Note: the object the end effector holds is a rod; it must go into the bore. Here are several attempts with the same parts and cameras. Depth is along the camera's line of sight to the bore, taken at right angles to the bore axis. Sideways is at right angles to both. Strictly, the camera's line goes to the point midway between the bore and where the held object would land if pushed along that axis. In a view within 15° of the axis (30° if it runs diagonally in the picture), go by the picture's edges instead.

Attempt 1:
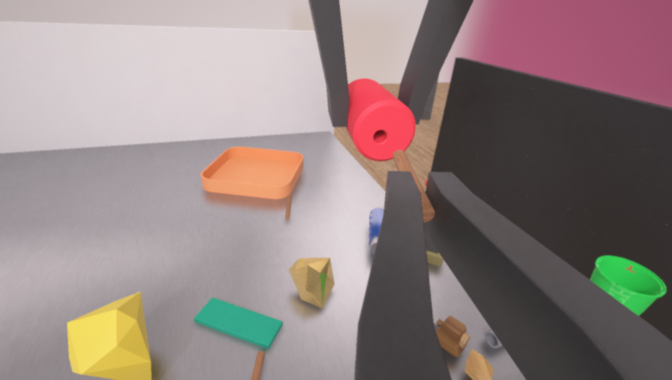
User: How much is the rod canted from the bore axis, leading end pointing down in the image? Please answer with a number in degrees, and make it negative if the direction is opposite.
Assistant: +4
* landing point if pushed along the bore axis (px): x=387, y=141
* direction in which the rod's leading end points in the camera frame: [0.01, -0.45, 0.89]

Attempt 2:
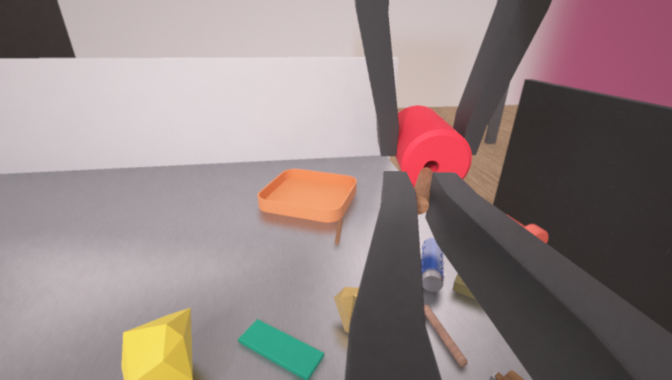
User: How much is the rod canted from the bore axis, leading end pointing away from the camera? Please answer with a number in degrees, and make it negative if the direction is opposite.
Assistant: +19
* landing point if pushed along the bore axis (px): x=425, y=172
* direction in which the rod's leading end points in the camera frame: [0.30, -0.24, 0.92]

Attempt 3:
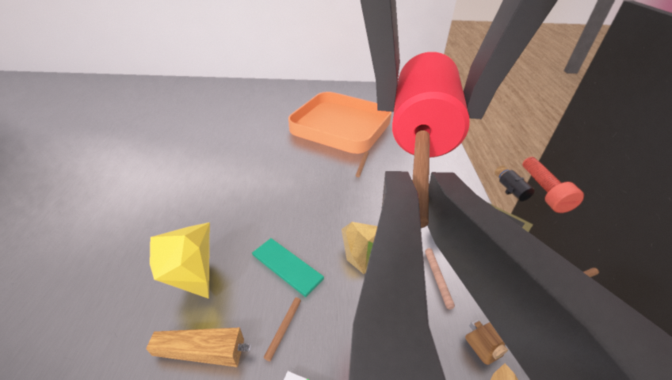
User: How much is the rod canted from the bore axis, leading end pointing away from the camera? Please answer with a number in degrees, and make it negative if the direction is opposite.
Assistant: -1
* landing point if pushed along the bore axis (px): x=422, y=136
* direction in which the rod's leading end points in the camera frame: [0.22, -0.65, 0.73]

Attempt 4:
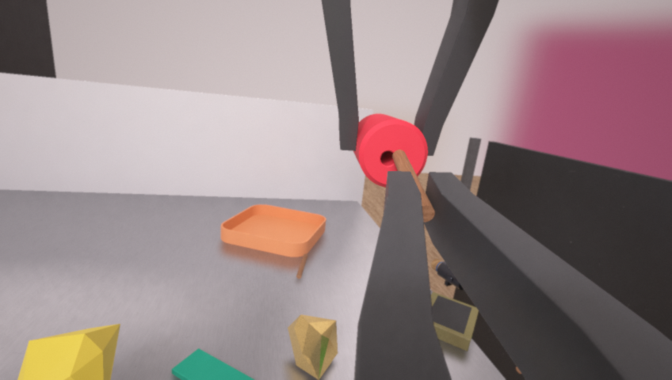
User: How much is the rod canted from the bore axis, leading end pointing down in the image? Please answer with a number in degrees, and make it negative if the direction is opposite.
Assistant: -10
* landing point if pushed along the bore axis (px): x=398, y=155
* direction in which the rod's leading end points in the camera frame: [0.01, -0.45, 0.89]

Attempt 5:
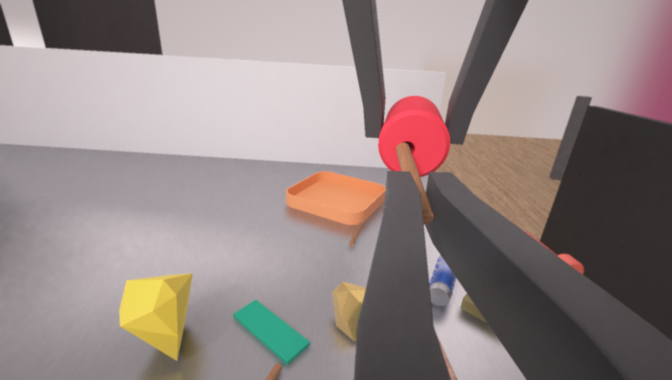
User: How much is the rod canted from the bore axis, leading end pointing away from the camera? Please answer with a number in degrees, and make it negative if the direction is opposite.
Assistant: -9
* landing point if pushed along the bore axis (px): x=402, y=147
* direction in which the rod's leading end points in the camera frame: [0.04, -0.53, 0.85]

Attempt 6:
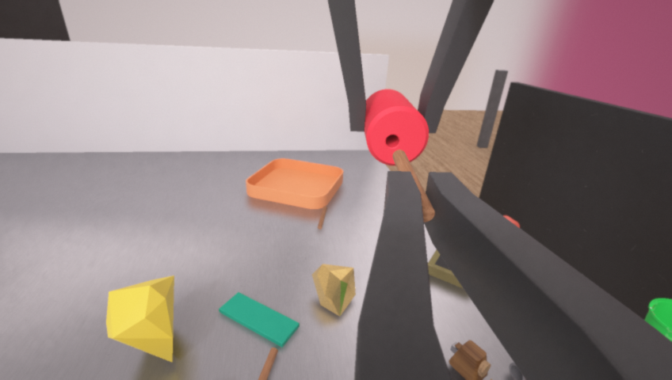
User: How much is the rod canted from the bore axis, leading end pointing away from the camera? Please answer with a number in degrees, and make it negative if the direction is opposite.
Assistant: 0
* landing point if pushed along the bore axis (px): x=392, y=141
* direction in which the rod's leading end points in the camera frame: [0.01, -0.45, 0.89]

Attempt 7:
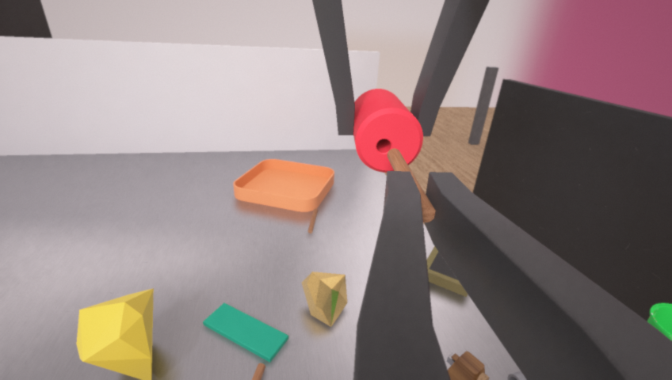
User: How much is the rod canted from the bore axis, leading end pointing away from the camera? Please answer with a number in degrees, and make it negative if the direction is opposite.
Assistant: -1
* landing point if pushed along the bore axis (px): x=391, y=149
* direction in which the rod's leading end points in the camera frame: [-0.04, -0.46, 0.88]
